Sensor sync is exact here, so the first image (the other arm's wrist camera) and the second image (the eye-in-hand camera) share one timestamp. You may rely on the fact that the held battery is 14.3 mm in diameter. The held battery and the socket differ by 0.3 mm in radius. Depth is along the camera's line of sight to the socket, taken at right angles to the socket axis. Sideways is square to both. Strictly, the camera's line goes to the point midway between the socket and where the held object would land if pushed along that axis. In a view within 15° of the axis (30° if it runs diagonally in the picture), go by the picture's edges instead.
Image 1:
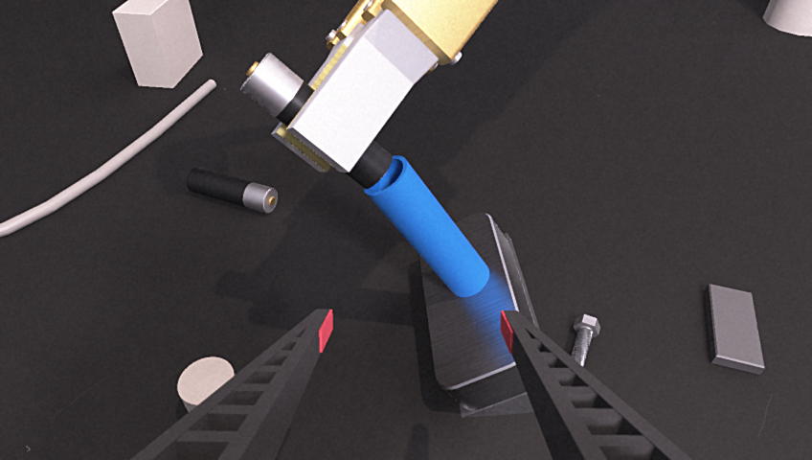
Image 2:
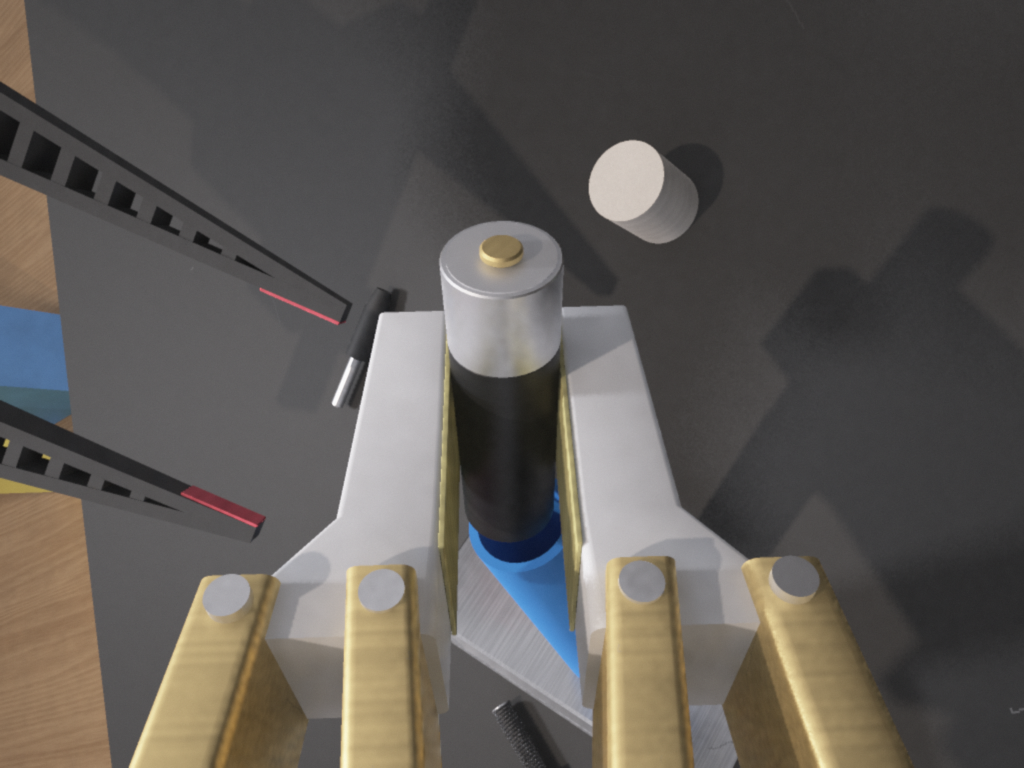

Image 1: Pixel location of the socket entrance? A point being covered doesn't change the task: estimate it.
(384, 175)
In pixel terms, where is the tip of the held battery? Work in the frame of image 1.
(378, 172)
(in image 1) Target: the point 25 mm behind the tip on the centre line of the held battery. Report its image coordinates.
(320, 124)
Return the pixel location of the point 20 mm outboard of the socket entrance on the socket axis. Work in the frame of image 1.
(350, 133)
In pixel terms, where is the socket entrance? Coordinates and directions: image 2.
(521, 519)
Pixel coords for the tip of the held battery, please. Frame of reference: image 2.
(509, 504)
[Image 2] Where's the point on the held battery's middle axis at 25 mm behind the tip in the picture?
(506, 401)
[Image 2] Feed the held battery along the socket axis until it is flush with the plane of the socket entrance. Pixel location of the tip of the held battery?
(514, 513)
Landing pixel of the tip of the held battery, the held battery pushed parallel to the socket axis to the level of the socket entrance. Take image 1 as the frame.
(383, 178)
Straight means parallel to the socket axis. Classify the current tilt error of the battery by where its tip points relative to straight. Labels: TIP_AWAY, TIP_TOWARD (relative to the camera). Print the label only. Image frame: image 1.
TIP_TOWARD
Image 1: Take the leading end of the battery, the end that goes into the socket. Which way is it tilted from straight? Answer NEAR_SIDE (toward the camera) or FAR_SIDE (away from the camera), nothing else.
NEAR_SIDE
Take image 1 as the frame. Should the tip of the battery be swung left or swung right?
It should be swung left.
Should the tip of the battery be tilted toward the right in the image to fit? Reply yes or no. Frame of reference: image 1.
no
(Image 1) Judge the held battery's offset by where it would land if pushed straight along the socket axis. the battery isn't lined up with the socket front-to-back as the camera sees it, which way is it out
forward, toward the camera
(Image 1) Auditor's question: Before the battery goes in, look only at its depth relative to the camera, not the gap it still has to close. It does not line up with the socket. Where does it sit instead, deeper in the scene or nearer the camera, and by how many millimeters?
Nearer the camera, 1.4 mm
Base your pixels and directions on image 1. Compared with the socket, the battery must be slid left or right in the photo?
Right
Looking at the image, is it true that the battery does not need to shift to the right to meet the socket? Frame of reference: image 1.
No
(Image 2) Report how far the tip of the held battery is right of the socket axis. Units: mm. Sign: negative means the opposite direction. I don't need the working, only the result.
-0.3
